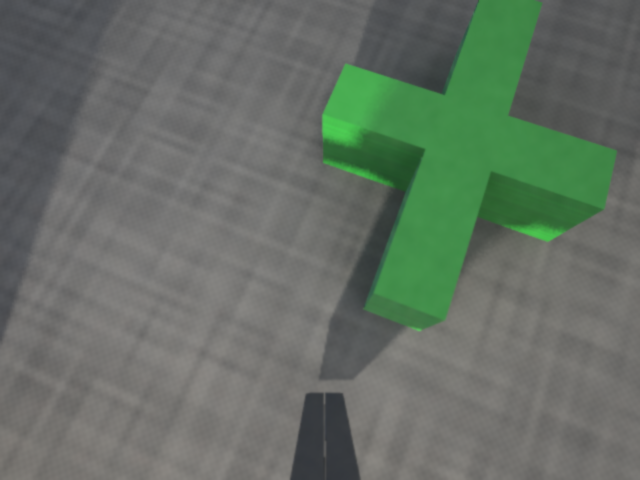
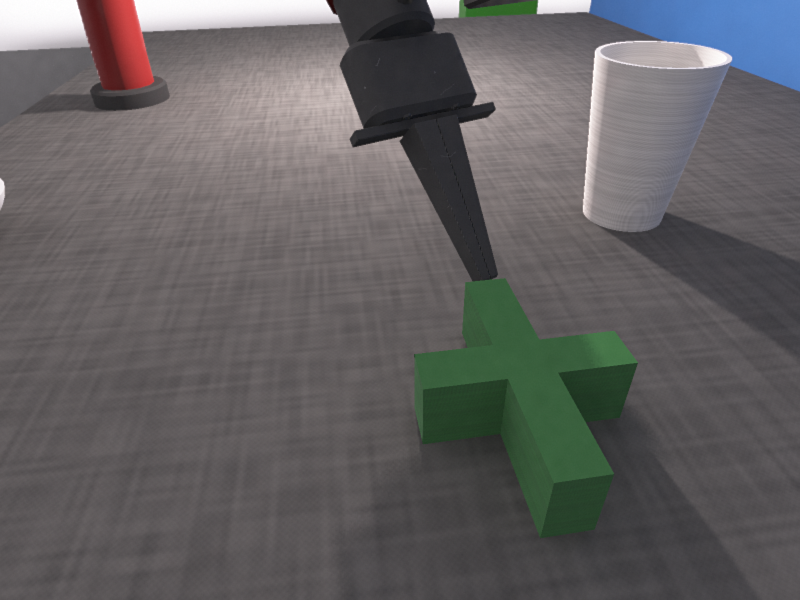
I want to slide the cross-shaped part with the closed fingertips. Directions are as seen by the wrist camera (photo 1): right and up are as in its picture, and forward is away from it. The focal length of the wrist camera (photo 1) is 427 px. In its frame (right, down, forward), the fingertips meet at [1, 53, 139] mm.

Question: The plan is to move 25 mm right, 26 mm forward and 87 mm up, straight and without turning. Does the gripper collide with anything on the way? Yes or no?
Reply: Yes
